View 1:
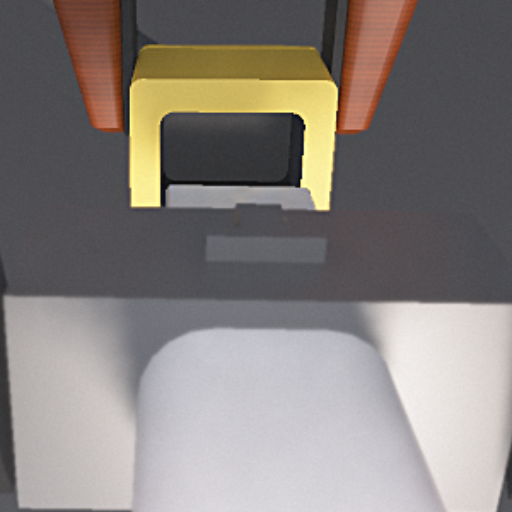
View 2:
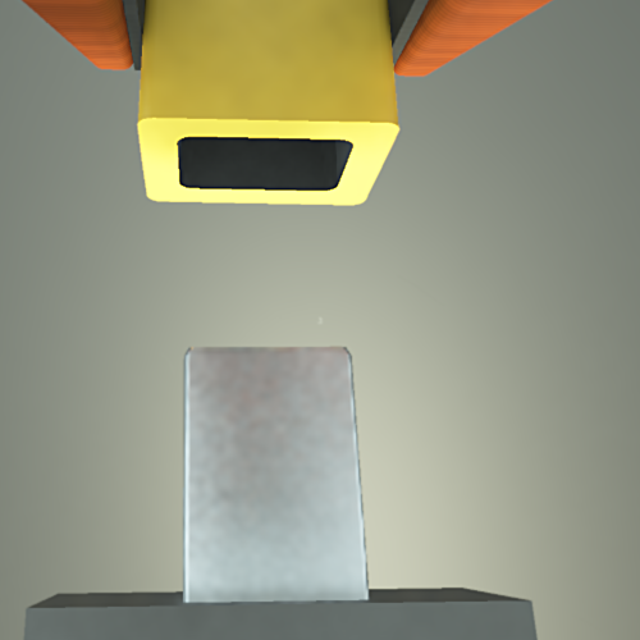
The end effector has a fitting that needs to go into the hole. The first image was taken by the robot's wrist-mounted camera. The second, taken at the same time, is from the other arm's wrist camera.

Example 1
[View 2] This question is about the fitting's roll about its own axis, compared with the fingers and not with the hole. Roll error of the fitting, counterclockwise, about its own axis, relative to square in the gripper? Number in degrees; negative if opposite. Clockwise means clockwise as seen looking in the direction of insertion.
-0.9
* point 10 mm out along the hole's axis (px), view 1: (233, 192)
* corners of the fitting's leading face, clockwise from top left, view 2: (188, 347), (347, 346), (329, 367), (187, 368)
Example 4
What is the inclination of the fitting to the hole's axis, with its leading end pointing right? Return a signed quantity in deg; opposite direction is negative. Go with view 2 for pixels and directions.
-1.3
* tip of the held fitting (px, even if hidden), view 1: (235, 236)
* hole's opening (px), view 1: (231, 170)
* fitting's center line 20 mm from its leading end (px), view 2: (270, 584)
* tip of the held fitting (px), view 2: (263, 358)
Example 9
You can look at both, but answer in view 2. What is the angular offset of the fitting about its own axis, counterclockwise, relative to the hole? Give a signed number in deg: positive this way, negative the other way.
-0.9
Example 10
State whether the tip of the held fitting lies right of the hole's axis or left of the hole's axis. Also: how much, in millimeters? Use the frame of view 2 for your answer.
left, 0.1 mm
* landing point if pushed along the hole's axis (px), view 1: (231, 188)
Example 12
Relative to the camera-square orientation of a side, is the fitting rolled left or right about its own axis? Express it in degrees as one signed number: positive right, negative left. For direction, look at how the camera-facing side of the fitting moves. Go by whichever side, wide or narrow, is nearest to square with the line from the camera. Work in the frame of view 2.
5.4
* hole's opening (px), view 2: (261, 165)
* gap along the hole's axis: 19.7 mm
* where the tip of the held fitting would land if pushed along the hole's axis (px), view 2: (261, 174)
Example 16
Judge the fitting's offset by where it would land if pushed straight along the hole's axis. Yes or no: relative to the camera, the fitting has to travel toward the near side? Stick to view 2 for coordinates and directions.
Yes
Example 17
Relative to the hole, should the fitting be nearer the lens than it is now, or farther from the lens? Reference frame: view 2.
Nearer
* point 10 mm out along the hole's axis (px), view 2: (262, 256)
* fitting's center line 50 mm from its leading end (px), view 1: (270, 446)
